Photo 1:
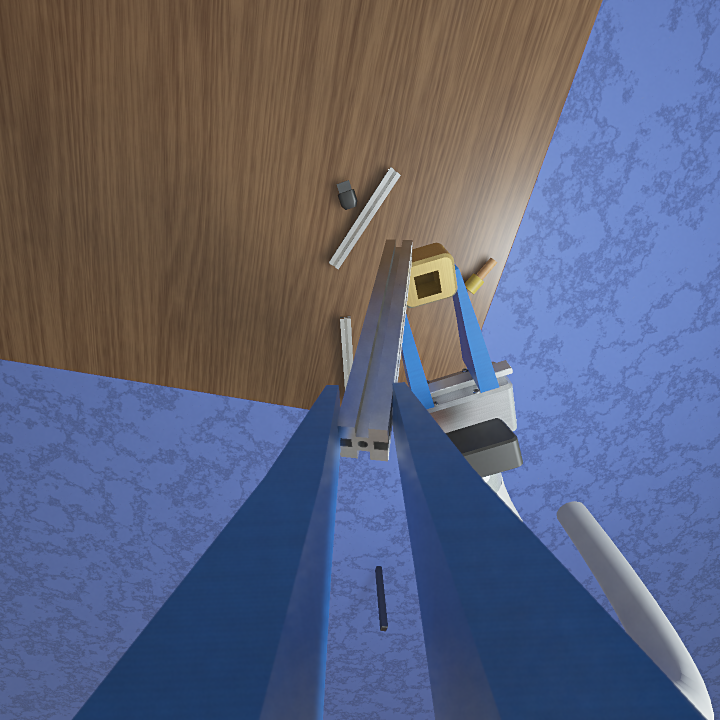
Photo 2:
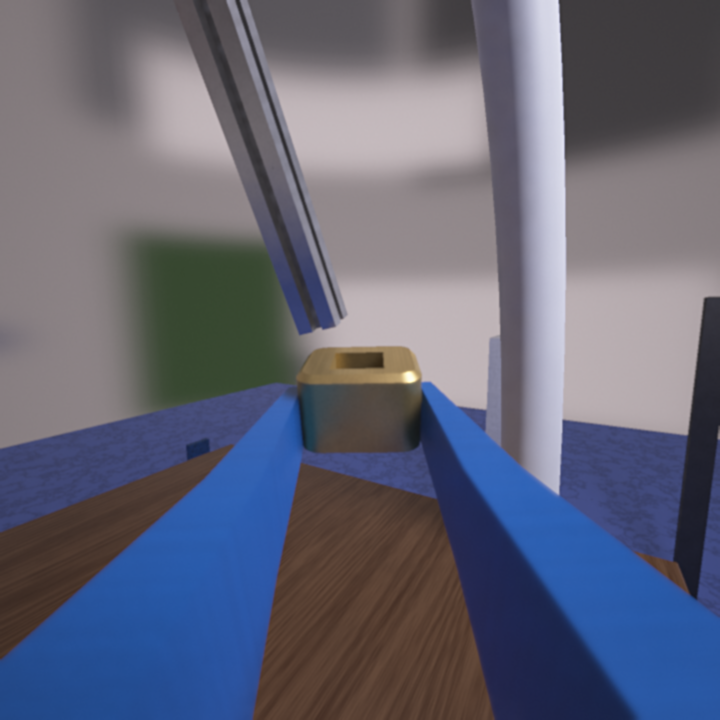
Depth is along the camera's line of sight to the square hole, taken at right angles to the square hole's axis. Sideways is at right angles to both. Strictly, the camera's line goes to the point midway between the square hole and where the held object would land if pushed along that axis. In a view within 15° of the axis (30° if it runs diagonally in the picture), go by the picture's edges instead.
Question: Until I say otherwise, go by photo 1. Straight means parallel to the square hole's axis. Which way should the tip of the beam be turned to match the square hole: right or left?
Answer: Left
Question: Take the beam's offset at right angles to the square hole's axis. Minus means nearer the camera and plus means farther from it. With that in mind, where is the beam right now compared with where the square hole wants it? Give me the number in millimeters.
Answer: -31 mm
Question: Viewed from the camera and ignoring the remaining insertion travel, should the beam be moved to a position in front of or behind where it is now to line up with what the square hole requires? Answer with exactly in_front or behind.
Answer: behind
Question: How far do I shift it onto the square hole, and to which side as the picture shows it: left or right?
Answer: 5 mm to the right
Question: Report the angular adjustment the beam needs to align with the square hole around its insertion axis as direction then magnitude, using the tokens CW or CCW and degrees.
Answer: CCW 12.5
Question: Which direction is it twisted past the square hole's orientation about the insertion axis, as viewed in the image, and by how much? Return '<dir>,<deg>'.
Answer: clockwise,12.5
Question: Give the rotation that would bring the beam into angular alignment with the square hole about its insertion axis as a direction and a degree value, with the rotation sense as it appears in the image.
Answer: anticlockwise 12.5 deg
